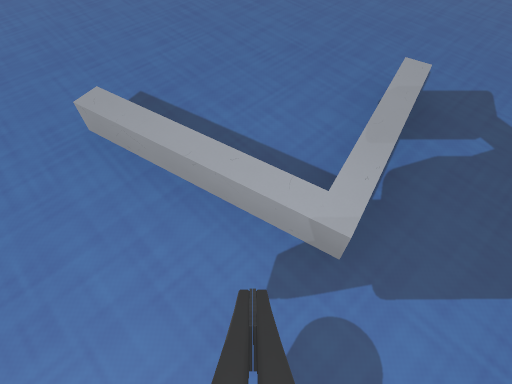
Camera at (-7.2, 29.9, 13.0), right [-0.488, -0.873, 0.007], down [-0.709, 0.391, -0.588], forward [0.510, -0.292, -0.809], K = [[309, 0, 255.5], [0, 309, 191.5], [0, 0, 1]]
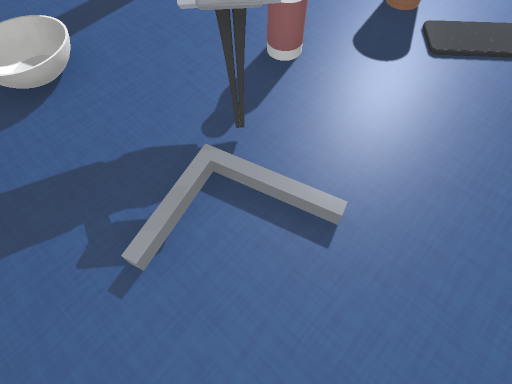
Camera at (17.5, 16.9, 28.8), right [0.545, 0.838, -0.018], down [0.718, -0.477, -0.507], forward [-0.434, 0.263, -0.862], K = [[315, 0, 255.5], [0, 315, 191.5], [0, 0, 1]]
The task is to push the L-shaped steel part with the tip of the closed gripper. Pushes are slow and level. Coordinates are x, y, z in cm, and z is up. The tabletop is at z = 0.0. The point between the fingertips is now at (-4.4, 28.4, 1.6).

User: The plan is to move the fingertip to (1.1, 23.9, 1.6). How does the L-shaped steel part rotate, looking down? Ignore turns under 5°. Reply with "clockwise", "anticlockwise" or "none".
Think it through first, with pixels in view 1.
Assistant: The push goes from (252, 306) to (279, 159).
In view 1, it goes mostly up.
The center of mass is at (285, 147). Projected to the push's height, it's at (286, 140).
The push's line passes through the center of mass.
Pushing up, through the center of mass, slides it with almost no turn.
Answer: none
